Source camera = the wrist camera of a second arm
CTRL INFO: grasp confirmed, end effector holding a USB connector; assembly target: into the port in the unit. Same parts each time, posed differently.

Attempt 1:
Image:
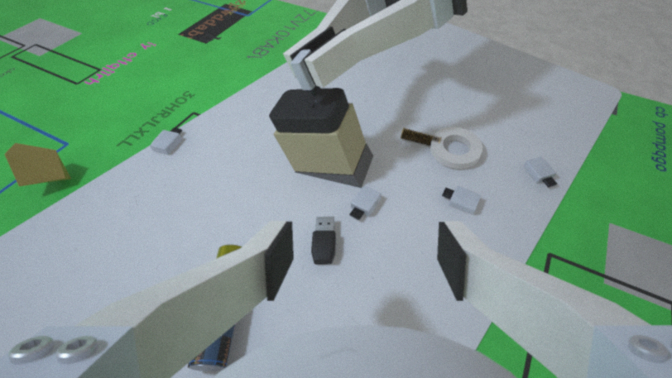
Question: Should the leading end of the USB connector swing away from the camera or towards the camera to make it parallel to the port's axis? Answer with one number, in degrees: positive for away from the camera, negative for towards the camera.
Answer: +2
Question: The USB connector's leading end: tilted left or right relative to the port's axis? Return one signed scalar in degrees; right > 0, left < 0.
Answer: +3

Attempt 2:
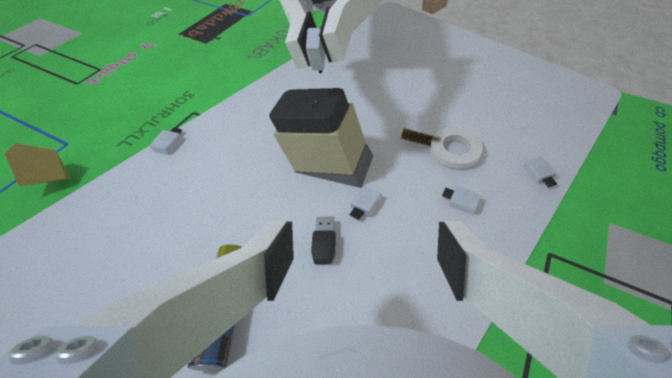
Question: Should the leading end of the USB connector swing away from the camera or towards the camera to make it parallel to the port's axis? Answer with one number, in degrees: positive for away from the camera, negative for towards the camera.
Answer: -23
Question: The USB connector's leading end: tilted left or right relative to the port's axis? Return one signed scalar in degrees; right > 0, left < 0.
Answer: -4
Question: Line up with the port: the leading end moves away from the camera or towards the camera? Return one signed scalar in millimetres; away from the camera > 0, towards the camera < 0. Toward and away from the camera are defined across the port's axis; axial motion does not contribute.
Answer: -3

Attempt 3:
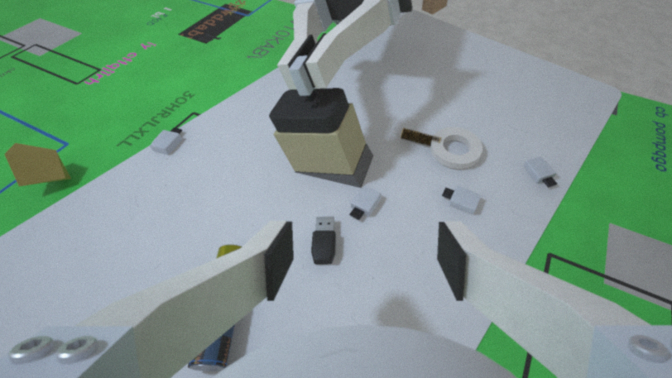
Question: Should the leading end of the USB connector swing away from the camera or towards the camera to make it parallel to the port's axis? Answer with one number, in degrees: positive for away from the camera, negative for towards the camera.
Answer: 0
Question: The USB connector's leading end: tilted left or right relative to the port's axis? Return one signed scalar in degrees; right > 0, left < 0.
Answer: 0
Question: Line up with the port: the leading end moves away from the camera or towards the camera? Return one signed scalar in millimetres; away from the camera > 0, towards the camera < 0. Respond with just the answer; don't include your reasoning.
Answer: 0
